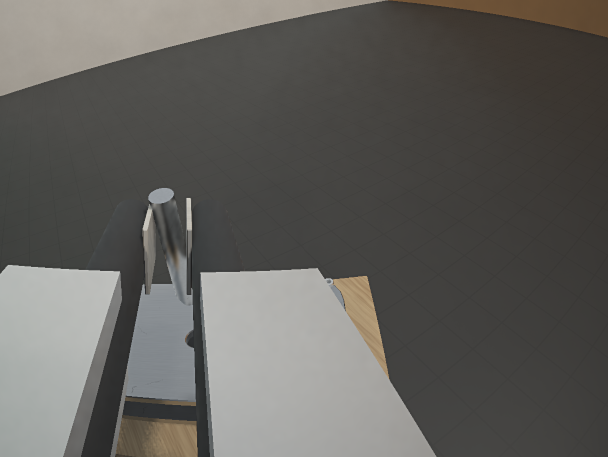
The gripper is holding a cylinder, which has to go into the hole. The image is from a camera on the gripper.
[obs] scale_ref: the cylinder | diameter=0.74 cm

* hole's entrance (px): (197, 338)
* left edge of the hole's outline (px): (185, 341)
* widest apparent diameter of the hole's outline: 24 px
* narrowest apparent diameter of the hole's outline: 18 px
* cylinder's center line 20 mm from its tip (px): (177, 261)
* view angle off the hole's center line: 40 degrees
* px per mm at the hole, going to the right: 2.6
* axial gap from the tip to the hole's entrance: 21.3 mm
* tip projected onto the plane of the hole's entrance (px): (198, 338)
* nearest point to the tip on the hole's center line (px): (187, 300)
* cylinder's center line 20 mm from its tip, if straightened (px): (176, 258)
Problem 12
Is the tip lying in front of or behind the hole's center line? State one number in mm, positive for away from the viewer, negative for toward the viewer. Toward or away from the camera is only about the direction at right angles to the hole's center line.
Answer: -0.2
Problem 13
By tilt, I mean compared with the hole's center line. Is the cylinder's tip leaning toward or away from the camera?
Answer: It's leaning away from the camera.
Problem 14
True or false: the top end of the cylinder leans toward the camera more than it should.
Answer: True
